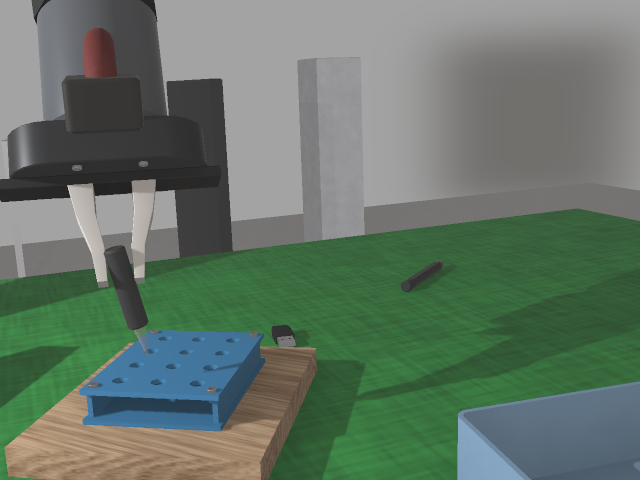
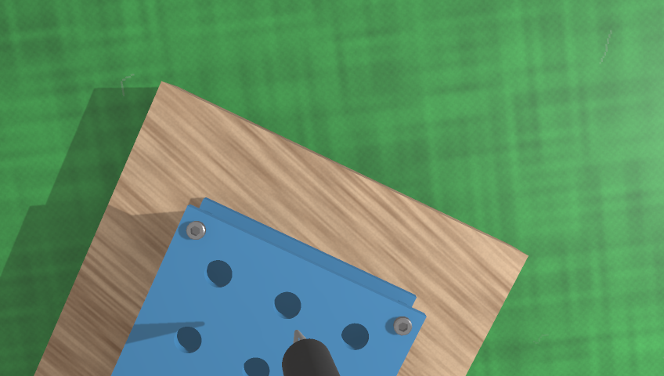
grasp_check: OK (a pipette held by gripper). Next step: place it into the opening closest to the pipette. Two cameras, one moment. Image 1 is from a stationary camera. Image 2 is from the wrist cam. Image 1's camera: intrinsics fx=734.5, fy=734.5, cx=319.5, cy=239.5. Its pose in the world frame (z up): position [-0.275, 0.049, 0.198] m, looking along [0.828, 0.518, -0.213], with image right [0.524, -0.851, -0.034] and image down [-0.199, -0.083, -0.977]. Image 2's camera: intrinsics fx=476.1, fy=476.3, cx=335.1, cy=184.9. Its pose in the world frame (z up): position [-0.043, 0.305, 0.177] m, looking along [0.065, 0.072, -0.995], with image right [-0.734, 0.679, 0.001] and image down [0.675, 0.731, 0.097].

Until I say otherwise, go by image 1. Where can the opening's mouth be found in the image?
(158, 381)
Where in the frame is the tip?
(147, 354)
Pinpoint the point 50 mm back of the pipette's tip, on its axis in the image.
(121, 271)
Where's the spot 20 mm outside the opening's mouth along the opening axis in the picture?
(155, 347)
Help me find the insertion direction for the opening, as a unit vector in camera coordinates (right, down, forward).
[0.03, 0.98, 0.21]
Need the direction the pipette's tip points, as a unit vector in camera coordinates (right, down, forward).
[0.22, 0.94, 0.27]
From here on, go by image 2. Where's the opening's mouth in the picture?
(287, 305)
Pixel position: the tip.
(296, 332)
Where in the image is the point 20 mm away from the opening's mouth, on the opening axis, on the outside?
(279, 332)
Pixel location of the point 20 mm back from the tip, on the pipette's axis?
(307, 365)
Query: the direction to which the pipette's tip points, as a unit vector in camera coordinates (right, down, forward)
[-0.20, -0.08, 0.98]
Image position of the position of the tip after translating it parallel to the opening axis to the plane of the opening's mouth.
(301, 310)
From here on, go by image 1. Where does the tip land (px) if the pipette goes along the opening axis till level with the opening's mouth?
(150, 381)
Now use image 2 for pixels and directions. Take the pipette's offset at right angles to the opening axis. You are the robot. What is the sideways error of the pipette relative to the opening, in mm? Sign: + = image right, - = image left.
+4 mm
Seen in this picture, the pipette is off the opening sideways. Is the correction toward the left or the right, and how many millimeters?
Toward the left, 4 mm
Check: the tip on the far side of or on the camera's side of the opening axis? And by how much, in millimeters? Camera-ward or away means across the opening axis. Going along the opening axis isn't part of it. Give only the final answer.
far side, 1 mm
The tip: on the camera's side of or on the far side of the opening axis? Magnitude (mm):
far side, 1 mm
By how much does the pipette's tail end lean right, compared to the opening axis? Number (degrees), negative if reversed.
11
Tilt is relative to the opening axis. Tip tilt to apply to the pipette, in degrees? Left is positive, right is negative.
-11°
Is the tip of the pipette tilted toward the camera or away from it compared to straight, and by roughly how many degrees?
Away from the camera, 4°
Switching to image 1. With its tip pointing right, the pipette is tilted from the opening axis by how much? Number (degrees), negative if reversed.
12
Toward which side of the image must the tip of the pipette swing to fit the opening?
Left
